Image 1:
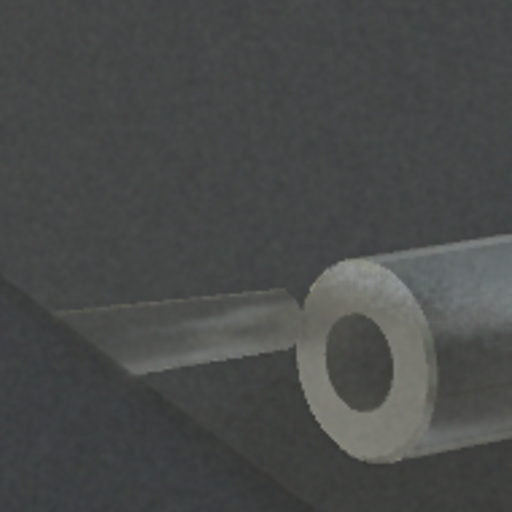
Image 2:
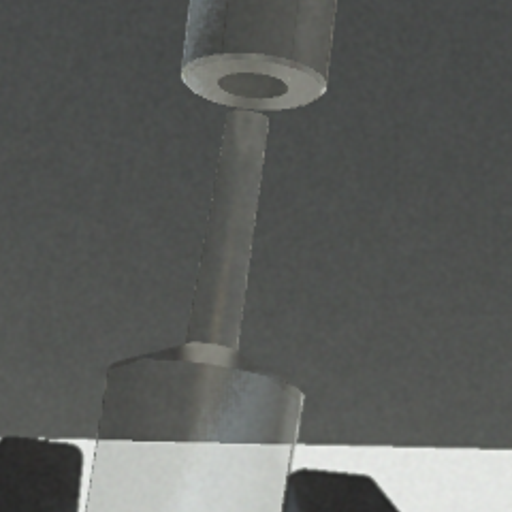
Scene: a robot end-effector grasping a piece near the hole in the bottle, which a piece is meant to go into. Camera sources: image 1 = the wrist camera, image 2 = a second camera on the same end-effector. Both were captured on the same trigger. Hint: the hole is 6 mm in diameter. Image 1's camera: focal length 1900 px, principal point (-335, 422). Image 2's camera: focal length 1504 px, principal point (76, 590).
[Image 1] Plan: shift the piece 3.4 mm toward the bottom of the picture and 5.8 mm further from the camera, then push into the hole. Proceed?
No. That move goes the wrong way. Tilt the piece's back end 2° further from the camera, pivoting on its tip. Shift the piece 3.4 mm toward the bottom of the picture and 5.8 mm nearer to the camera. Then guide it straight in.

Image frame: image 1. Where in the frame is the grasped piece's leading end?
(282, 319)

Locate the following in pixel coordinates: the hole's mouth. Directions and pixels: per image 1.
(358, 362)

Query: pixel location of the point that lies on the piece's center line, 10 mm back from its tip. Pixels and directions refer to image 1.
(148, 337)

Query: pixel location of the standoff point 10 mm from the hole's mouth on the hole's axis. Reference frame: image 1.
(217, 388)

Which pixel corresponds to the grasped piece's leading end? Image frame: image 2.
(248, 118)

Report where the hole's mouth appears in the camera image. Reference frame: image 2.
(252, 85)

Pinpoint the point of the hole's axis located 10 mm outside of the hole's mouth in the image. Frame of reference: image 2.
(239, 202)

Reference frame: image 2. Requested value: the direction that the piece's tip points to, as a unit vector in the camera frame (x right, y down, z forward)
[0.16, -0.99, 0.03]

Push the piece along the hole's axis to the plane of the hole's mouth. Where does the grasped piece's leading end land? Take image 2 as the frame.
(248, 112)

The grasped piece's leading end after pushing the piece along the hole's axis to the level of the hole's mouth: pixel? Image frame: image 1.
(288, 318)
